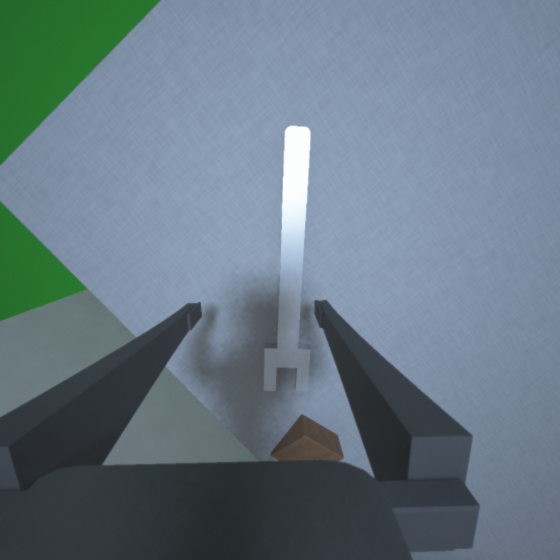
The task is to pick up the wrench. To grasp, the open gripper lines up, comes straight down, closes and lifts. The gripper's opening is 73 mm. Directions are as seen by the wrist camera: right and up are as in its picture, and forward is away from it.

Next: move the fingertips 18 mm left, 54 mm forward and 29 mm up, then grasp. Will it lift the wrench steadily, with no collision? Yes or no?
No

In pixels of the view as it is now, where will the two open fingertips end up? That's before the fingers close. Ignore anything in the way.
[199, 268] and [285, 266]

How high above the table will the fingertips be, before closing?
4 mm

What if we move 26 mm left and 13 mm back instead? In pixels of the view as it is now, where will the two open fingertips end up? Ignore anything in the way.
[151, 311] and [273, 308]

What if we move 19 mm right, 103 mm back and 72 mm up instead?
[159, 78] and [434, 74]
